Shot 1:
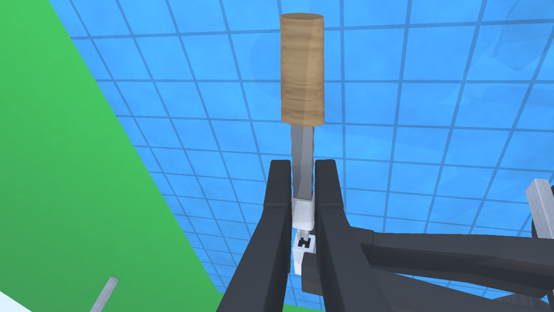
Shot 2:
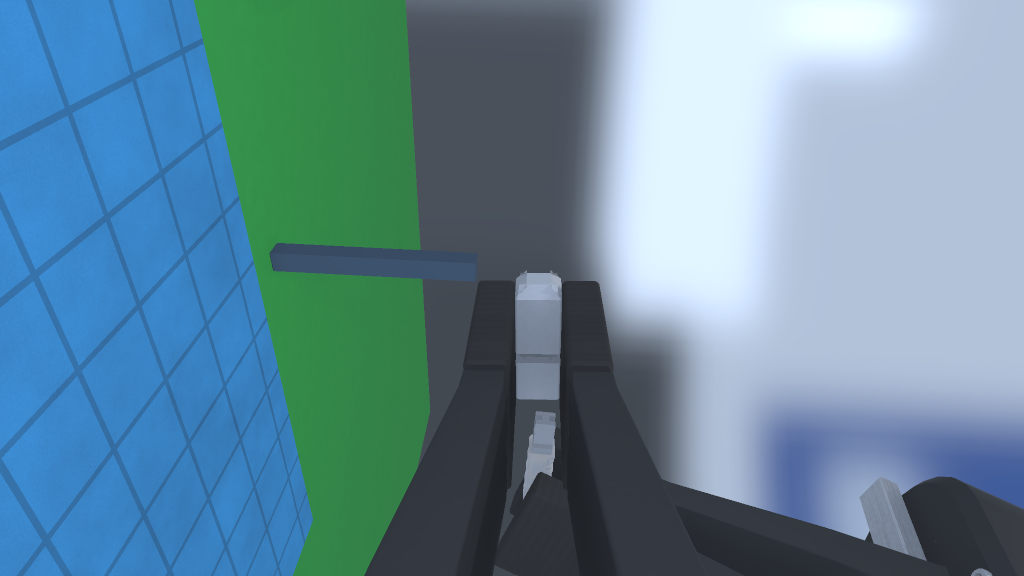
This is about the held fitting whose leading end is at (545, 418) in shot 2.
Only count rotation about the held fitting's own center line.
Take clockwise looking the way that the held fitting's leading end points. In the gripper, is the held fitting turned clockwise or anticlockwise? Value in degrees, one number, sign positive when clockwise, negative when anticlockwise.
11
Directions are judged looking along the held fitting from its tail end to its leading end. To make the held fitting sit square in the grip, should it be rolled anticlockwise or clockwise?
anticlockwise
